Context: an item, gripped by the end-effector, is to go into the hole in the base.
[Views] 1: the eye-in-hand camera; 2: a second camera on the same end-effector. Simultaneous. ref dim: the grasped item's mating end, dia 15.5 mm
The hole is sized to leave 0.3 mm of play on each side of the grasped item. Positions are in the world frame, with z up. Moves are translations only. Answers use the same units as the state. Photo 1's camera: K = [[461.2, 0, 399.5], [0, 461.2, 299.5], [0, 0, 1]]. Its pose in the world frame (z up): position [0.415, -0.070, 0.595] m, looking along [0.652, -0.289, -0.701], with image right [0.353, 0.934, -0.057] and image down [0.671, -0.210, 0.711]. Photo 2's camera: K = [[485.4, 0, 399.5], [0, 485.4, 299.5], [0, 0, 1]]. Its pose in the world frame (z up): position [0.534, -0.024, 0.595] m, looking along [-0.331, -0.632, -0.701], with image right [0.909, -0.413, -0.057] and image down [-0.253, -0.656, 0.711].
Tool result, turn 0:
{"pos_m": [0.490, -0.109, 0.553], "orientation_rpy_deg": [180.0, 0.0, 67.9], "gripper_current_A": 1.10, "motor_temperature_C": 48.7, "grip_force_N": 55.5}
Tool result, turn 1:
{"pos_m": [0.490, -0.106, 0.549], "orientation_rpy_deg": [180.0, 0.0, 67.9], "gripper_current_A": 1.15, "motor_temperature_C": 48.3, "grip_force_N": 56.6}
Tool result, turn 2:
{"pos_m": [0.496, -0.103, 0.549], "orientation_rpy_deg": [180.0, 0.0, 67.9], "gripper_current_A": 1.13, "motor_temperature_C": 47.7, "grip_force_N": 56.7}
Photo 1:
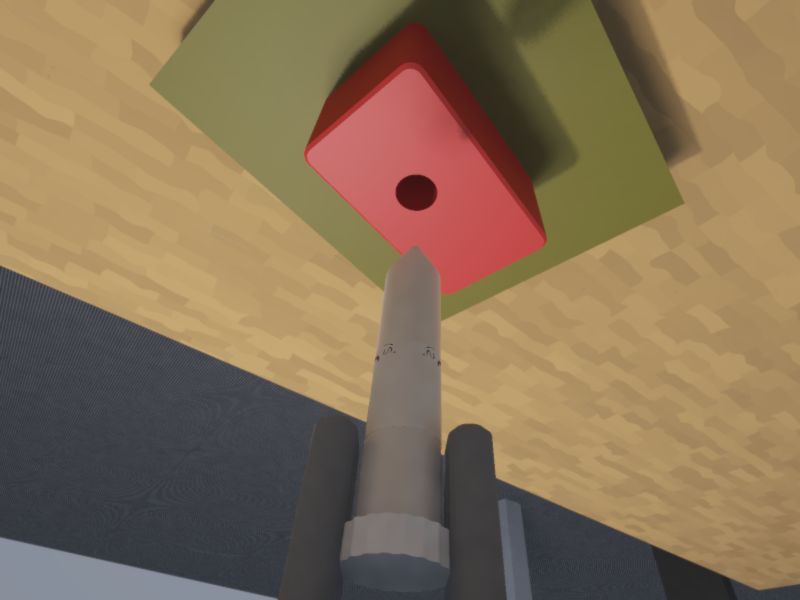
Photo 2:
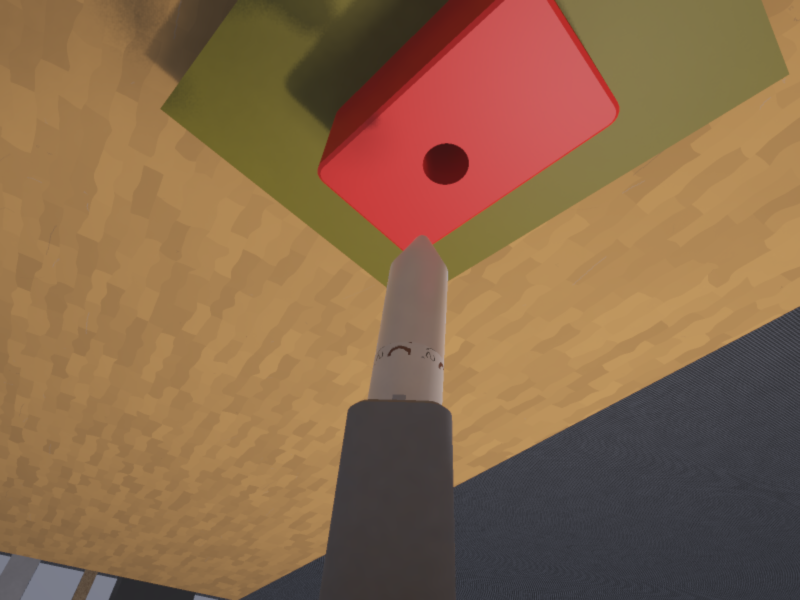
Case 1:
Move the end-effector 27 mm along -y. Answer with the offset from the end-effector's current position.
[0.000, -0.027, 0.000]
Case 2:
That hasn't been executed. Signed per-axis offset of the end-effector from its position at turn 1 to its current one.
[0.006, 0.003, 0.000]
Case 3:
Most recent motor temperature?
47.7 C
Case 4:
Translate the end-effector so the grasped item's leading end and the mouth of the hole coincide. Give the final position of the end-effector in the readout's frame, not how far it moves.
[0.502, -0.106, 0.506]
